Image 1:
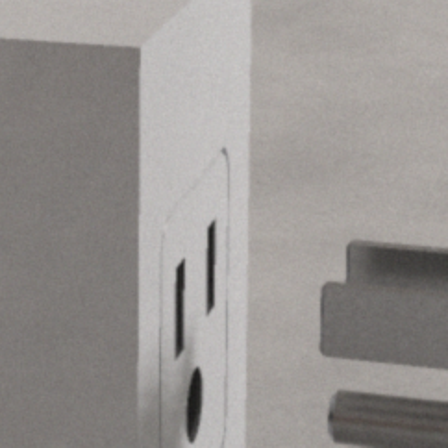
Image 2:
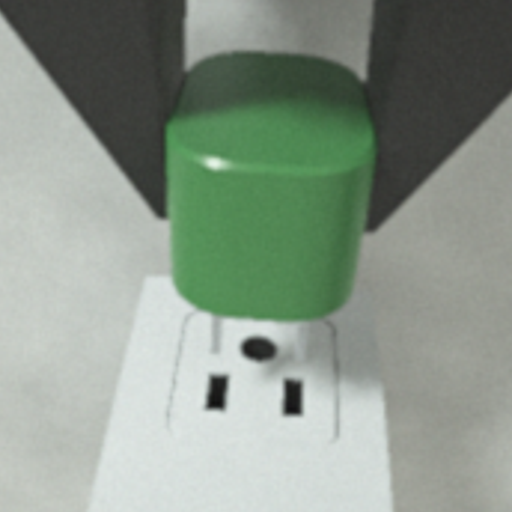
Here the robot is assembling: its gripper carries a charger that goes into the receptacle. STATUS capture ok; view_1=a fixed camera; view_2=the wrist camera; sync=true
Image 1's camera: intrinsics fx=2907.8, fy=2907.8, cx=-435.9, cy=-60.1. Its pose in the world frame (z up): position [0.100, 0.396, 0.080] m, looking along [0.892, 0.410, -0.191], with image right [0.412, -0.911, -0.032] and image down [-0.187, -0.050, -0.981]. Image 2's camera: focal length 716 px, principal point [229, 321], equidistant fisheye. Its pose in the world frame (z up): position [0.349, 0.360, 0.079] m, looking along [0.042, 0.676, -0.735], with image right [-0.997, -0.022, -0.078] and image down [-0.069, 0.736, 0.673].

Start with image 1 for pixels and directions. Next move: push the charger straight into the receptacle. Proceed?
Yes. It's lined up and straight, so push it straight in.
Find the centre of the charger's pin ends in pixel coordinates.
[332, 352]
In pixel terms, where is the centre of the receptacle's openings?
[195, 342]
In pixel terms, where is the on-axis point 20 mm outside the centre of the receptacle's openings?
[425, 367]
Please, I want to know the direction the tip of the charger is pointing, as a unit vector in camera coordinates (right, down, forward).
[-0.91, -0.05, 0.41]
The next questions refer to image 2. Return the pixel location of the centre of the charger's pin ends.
[259, 322]
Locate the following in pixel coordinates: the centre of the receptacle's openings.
[256, 372]
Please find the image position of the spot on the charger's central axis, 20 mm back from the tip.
[266, 219]
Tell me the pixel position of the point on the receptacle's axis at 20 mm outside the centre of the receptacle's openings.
[263, 282]
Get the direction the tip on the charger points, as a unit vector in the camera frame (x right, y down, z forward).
[-0.02, 0.74, 0.68]
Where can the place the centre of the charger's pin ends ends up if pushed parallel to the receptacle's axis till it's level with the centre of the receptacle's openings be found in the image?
[256, 374]
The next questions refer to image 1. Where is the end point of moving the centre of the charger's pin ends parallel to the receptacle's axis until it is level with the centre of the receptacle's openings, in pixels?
[195, 337]
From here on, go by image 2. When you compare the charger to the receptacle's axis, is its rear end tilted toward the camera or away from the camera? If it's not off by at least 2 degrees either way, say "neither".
neither
